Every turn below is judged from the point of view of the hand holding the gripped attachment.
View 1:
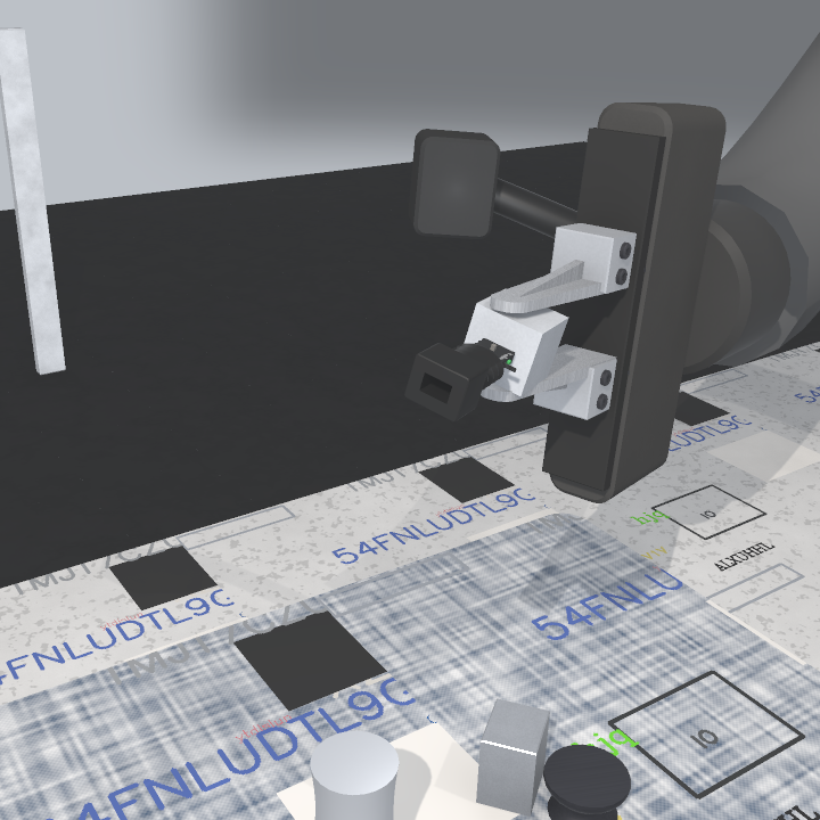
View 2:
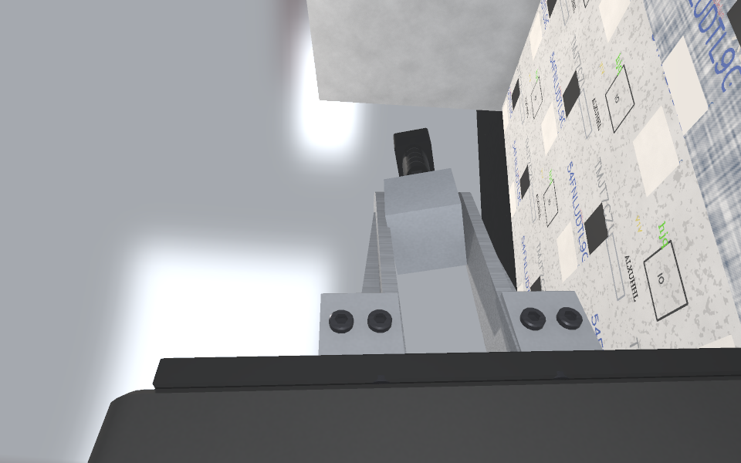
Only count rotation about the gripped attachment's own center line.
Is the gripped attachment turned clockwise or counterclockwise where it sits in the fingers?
counterclockwise
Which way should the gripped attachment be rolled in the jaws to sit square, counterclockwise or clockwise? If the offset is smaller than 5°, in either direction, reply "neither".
clockwise
